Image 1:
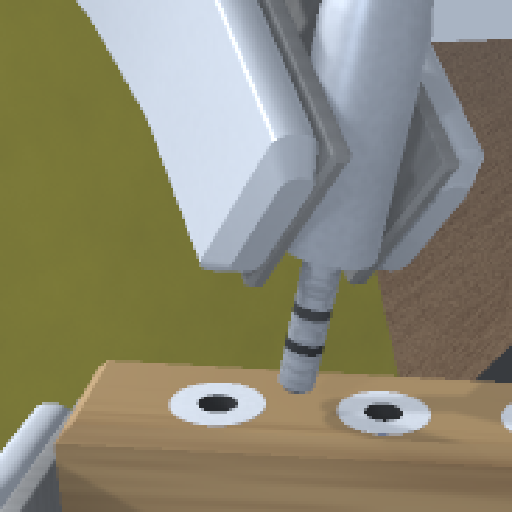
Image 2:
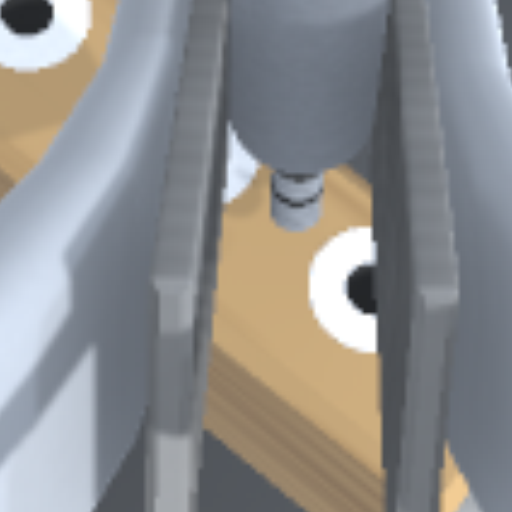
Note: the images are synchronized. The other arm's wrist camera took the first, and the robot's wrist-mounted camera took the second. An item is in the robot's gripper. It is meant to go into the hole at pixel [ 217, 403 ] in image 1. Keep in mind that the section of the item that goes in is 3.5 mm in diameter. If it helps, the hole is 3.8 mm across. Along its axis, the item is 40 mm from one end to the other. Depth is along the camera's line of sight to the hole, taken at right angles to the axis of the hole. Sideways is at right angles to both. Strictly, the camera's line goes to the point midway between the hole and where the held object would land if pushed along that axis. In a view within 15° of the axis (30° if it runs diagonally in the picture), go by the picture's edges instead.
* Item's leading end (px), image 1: [295, 387]
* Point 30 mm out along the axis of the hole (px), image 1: [209, 72]
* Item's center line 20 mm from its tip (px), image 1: [340, 182]
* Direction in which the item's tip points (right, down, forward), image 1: [-0.25, 0.85, 0.47]
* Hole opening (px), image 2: [372, 289]
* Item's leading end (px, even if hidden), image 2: [295, 212]
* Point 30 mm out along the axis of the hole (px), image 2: [484, 117]
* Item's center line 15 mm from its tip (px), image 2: [302, 102]
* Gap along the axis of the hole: 2.1 mm
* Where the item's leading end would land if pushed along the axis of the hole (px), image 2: [290, 223]
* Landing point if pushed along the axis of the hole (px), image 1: [295, 407]

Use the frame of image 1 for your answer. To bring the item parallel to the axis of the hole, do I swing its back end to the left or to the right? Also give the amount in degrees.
Left, 10°
